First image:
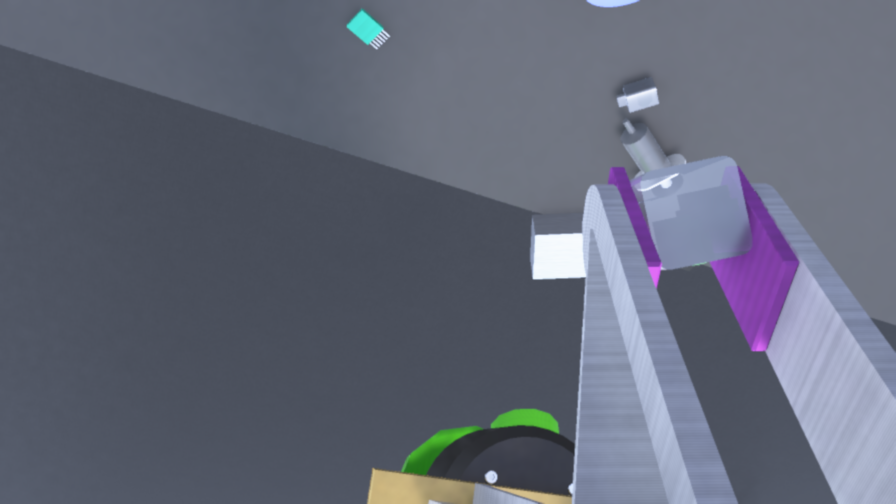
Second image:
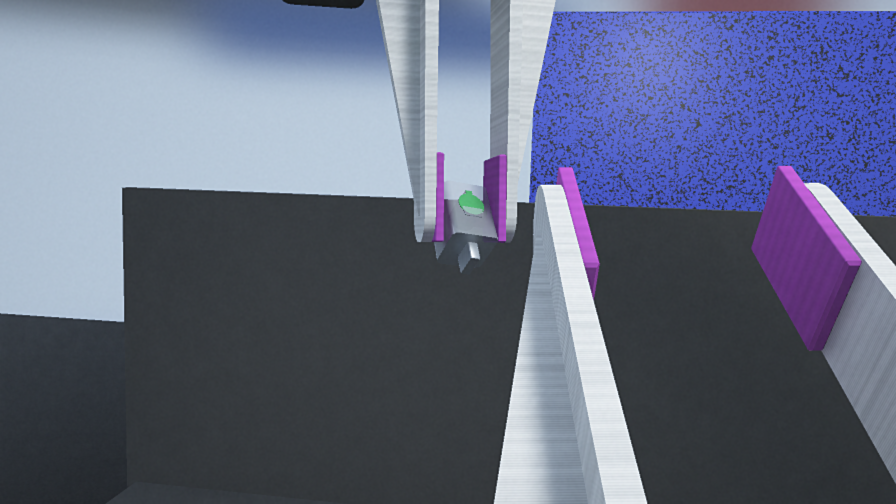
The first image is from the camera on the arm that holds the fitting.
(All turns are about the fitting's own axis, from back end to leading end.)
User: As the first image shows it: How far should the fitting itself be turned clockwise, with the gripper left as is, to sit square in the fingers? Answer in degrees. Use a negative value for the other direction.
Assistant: 11

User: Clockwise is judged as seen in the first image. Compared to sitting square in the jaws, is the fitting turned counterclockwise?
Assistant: Yes

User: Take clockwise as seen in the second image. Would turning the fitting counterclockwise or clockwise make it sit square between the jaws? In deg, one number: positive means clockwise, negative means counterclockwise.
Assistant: -11

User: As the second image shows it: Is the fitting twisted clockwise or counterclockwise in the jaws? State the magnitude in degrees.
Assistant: Clockwise, 11 degrees
